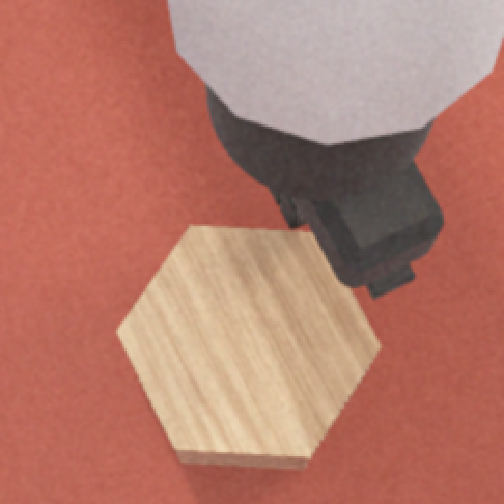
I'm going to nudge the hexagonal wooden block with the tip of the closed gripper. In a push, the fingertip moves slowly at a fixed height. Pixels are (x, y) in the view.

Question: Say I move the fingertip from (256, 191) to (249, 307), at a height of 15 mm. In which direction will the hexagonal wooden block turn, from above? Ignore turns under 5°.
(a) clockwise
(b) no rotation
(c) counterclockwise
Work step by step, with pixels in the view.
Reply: In the view, it goes mostly down.
The center of mass is at (248, 351).
The push's line passes through the center of mass.
Pushing down, through the center of mass, slides it with almost no turn.
Answer: b
